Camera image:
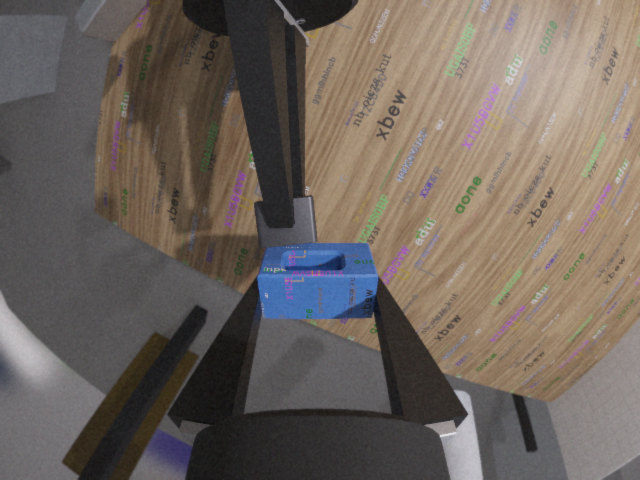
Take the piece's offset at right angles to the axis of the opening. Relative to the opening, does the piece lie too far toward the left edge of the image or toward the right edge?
It lies too far toward the left edge.

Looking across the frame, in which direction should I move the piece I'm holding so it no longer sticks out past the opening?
To the right.

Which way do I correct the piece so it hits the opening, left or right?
right

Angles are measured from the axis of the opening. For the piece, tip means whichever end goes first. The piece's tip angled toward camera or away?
toward

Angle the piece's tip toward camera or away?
away

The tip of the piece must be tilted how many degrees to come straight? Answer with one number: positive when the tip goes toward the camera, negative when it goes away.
-18°

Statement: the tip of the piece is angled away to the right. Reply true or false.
true

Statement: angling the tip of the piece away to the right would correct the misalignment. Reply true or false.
false

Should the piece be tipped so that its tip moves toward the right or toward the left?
Its tip should move toward the left.

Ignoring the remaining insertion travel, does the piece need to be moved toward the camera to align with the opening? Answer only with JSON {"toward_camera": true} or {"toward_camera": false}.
{"toward_camera": false}
